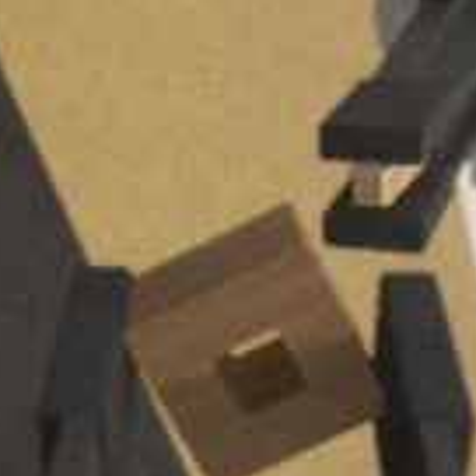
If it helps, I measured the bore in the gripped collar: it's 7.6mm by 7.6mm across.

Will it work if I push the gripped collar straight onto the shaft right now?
No. Swing the gripped collar's rear end 24 deg left, pivoting on its leading end. Twist it 25 deg clockwise, as seen from its rear end. Shift the gripped collar 1.5 mm left. Then push it straight on.
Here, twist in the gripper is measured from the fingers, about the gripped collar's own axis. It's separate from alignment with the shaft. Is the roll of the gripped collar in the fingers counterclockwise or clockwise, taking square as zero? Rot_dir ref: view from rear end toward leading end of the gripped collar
Counterclockwise
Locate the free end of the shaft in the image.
(367, 188)
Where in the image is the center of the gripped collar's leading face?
(249, 316)
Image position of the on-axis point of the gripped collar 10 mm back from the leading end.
(255, 351)
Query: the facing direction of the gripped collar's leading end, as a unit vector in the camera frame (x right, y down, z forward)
[-0.05, -0.30, 0.95]
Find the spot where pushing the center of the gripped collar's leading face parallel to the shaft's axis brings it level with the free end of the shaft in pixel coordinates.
(375, 188)
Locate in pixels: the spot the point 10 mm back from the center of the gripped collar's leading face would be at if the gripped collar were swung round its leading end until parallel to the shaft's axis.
(217, 348)
